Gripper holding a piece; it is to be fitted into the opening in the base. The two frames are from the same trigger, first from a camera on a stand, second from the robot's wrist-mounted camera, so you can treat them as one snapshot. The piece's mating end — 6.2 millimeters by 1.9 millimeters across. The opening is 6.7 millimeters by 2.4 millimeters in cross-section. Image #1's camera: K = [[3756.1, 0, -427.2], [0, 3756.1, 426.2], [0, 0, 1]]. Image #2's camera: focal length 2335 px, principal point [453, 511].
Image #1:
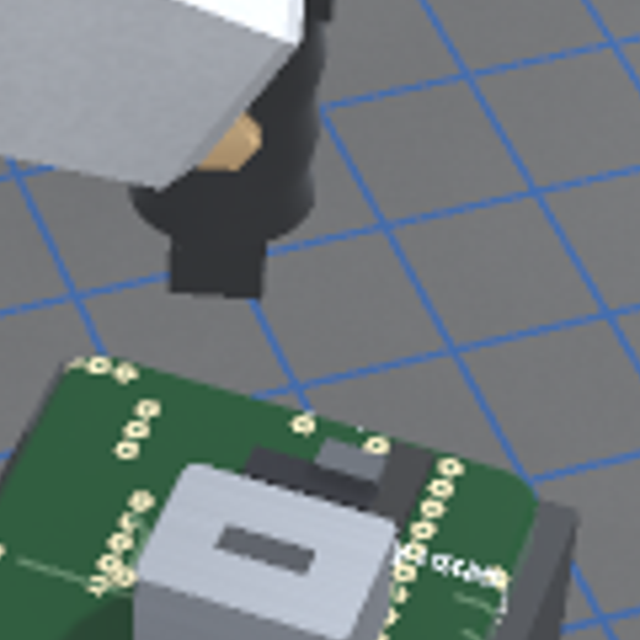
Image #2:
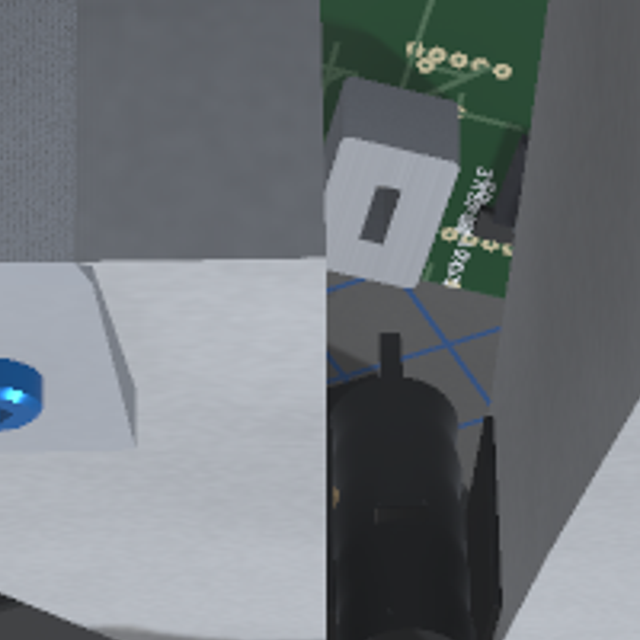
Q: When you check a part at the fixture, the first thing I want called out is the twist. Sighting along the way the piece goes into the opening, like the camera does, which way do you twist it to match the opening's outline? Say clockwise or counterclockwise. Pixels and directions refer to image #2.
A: clockwise
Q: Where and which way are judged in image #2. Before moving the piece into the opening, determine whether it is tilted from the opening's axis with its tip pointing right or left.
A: Left
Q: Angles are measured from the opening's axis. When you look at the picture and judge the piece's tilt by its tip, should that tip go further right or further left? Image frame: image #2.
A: The tip should go further right.
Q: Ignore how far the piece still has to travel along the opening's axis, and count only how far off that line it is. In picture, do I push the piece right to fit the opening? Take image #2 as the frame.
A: No
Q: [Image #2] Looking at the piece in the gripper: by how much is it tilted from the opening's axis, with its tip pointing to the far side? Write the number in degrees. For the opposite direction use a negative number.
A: -1
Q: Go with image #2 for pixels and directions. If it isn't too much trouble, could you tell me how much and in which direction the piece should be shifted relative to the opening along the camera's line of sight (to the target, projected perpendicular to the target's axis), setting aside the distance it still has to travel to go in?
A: 4.2 mm away from the camera
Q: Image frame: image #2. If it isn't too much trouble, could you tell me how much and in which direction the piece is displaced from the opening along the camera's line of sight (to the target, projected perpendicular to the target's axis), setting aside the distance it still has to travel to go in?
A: 4.2 mm toward the camera
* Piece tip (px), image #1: [216, 287]
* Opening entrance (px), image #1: [265, 549]
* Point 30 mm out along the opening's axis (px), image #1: [280, 260]
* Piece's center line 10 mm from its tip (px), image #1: [222, 175]
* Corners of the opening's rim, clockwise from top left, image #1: [226, 523], [316, 550], [305, 575], [214, 548]
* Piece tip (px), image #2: [389, 358]
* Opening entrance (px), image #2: [380, 215]
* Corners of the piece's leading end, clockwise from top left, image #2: [378, 331], [400, 331], [399, 385], [378, 385]
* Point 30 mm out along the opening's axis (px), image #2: [372, 429]
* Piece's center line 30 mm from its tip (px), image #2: [403, 619]
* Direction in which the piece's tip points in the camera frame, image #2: [-0.06, -0.71, 0.70]
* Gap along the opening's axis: 25.5 mm
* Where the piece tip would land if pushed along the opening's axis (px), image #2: [394, 179]
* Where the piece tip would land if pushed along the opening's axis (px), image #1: [207, 529]
